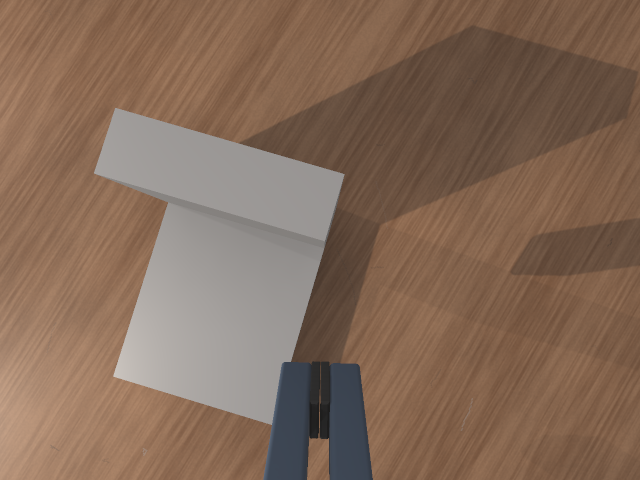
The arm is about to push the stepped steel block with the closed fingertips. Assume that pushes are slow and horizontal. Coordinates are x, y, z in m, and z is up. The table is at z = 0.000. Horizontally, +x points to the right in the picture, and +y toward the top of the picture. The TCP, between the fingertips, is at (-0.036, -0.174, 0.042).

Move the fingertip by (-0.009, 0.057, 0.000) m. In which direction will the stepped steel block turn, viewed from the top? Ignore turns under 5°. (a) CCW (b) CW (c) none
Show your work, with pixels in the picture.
The push goes from (320, 377) to (285, 154).
In the picture, it goes mostly up.
The center of mass is at (233, 249). Projected to the push's height, it's at (213, 246).
The push's line passes right of the center of mass.
Pushing up, right of the center of mass, turns it counterclockwise.
Answer: a
